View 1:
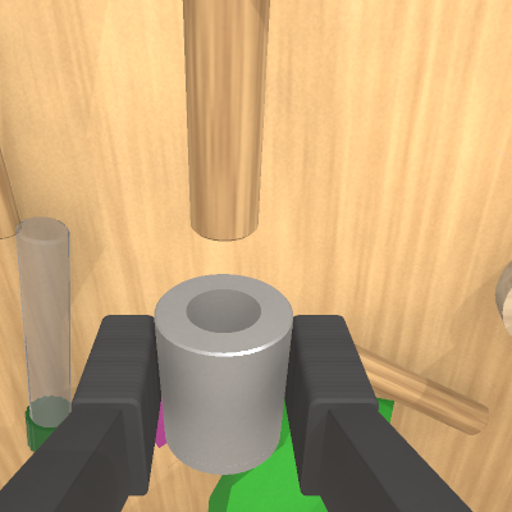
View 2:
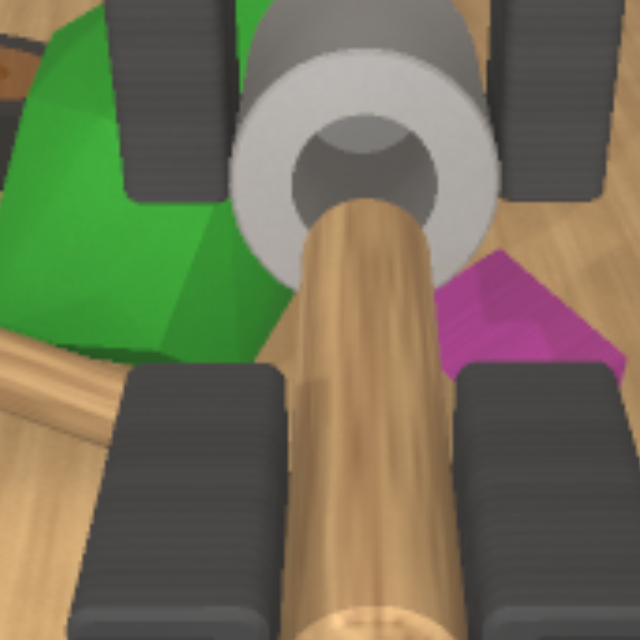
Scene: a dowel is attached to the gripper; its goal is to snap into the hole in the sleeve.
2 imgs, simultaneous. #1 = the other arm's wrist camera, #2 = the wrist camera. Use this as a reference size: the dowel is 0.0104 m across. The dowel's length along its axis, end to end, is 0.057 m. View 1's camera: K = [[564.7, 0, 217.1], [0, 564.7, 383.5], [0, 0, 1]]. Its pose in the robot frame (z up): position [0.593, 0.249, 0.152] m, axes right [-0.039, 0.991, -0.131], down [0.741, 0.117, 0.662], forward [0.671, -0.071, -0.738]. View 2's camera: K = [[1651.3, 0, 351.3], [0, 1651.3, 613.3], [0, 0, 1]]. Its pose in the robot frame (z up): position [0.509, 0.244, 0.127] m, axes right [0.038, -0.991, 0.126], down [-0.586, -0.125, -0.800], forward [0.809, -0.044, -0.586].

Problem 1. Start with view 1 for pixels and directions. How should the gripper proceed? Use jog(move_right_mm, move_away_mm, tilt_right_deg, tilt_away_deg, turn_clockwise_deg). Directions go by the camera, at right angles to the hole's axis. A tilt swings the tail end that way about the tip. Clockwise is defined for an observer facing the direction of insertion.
jog(0.0, 0.0, 0, 0, 0)
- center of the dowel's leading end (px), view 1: [224, 226]
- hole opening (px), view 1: [223, 310]
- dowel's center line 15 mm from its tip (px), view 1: [225, 124]
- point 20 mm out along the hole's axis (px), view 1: [224, 199]
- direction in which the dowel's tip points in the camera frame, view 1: [0.00, 0.73, 0.68]
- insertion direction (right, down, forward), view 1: [0.00, 0.73, 0.68]
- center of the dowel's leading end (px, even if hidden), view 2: [365, 257]
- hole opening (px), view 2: [364, 187]
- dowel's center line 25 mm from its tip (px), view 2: [368, 404]
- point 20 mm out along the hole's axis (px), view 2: [366, 280]
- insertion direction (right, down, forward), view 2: [0.00, -0.58, 0.82]
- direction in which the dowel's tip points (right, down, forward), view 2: [0.00, -0.58, 0.82]
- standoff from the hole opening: 16 mm
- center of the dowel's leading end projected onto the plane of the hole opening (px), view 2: [364, 187]
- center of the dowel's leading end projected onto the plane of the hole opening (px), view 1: [223, 310]

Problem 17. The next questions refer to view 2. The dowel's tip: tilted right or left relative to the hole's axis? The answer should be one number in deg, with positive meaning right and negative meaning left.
0

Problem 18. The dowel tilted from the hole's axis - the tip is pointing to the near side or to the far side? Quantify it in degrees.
0°
